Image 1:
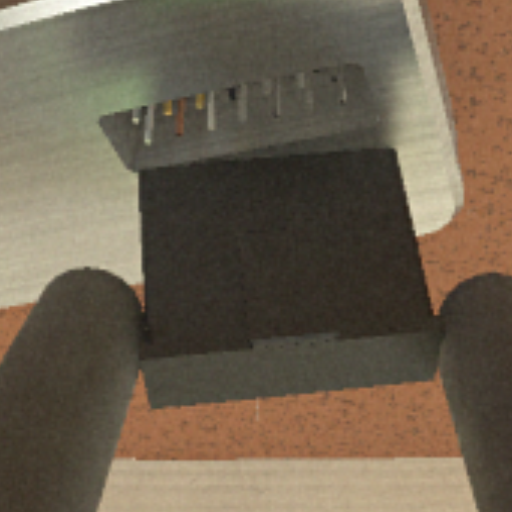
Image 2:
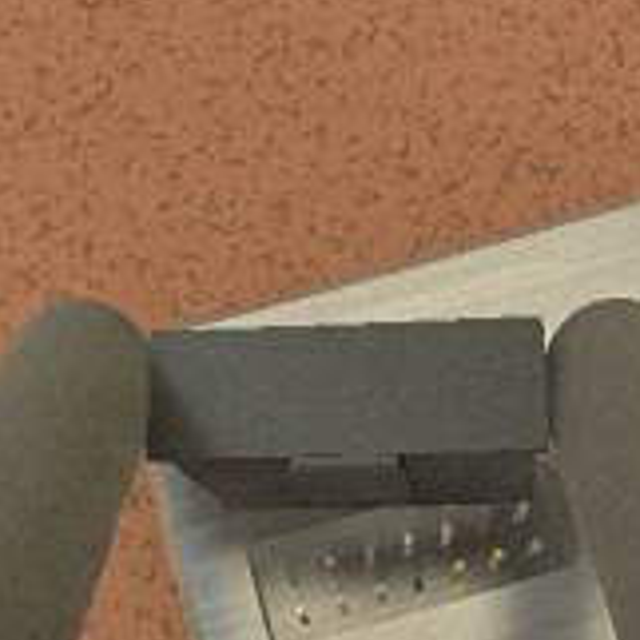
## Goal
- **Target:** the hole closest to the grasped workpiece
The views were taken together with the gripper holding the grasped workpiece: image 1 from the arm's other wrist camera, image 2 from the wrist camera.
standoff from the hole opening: 1.9 mm
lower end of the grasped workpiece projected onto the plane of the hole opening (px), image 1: [268, 172]

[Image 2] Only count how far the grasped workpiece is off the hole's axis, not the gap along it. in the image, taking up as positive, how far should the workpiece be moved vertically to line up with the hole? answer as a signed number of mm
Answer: -10.1 mm

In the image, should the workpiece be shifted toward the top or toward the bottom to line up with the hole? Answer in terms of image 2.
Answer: Toward the bottom

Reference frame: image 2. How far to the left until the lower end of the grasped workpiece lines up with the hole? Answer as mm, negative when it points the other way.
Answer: -3.5

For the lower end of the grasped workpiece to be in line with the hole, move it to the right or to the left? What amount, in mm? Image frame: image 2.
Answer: right, 3.5 mm
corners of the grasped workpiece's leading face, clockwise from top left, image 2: [224, 408], [536, 398], [539, 502], [222, 511]
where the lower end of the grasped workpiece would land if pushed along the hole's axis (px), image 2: [379, 459]
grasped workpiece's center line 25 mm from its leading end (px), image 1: [291, 352]
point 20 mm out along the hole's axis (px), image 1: [235, 256]

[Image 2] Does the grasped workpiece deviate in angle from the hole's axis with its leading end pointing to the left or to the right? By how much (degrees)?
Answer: right, 6°

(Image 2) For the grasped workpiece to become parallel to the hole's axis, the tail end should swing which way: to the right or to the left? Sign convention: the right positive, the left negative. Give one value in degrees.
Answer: +6
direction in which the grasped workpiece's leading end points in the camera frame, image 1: [-0.13, -0.84, 0.52]

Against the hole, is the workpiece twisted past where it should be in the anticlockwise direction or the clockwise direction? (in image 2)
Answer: clockwise
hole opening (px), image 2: [414, 555]
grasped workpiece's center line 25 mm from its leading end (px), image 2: [346, 395]
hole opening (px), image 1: [238, 120]
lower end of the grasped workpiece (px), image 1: [268, 183]
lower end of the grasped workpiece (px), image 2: [378, 455]

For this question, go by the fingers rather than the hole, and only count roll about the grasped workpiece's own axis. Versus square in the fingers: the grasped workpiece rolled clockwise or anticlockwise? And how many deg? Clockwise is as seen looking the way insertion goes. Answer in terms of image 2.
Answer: 0°
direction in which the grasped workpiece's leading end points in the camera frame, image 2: [0.16, 0.37, 0.92]
